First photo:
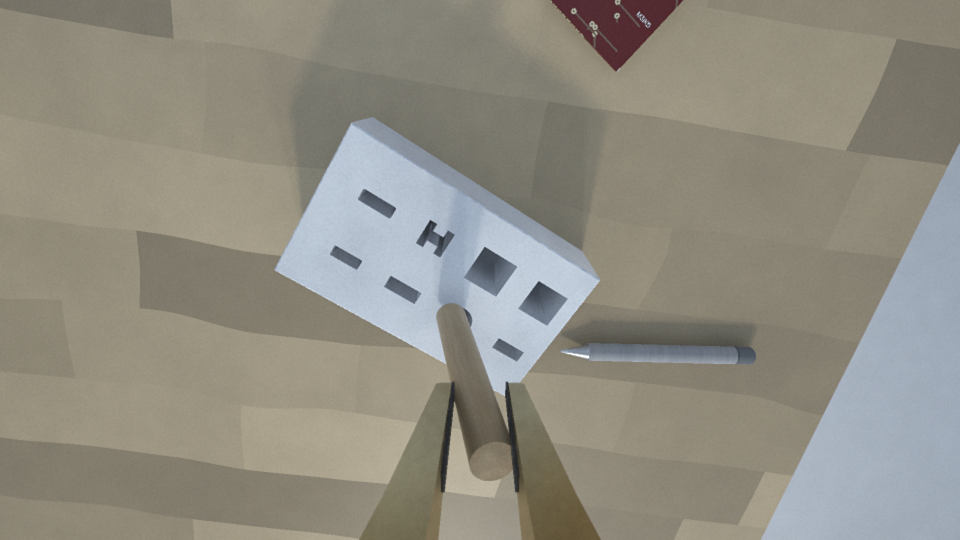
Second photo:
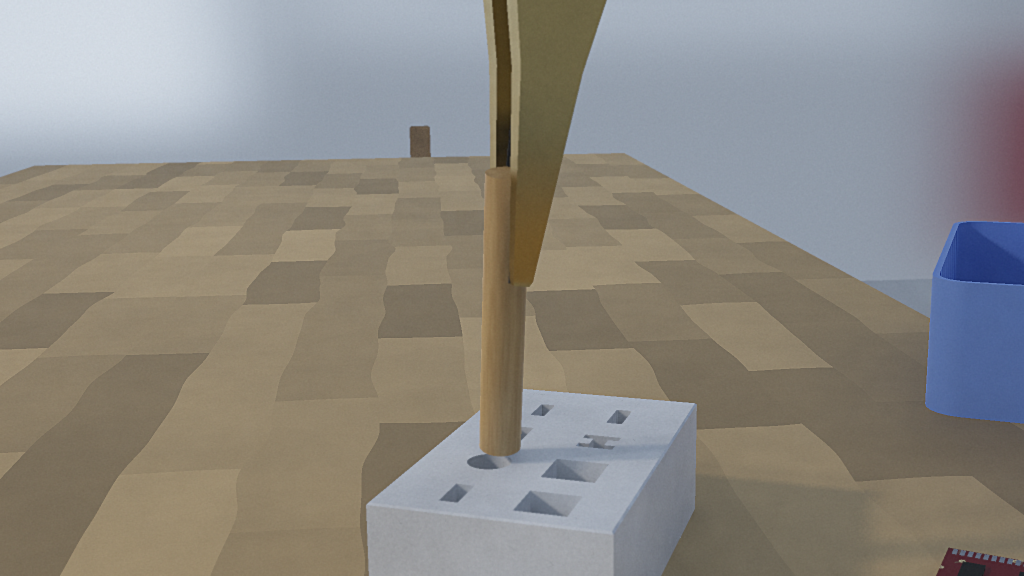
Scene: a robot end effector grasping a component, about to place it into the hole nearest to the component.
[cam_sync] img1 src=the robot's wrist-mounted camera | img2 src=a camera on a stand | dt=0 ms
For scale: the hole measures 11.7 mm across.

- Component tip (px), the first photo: (450, 316)
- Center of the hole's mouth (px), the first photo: (456, 320)
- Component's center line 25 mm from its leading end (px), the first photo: (460, 351)
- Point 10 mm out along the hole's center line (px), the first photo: (455, 333)
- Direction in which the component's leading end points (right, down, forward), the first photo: [-0.18, -0.35, 0.92]
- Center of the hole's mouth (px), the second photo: (489, 461)
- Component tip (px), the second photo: (500, 446)
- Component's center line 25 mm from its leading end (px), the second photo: (502, 359)
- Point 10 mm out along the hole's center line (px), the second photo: (488, 424)
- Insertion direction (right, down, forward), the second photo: [0.01, 0.98, 0.20]
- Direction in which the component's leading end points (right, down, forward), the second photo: [-0.03, 0.93, 0.37]
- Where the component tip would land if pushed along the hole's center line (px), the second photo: (500, 457)
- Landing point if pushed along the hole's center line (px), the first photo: (451, 312)
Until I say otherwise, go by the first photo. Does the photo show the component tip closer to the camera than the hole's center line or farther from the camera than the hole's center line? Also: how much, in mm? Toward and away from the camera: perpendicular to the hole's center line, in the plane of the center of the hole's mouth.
3 mm closer
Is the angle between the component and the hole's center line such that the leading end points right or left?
Left
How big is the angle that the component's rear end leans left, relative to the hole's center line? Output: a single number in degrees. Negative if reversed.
-10
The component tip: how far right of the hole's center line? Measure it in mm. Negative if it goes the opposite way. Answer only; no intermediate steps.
-2
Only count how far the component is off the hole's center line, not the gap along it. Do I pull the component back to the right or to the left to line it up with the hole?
right
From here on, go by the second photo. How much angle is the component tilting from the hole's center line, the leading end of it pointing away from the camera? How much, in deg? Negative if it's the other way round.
10
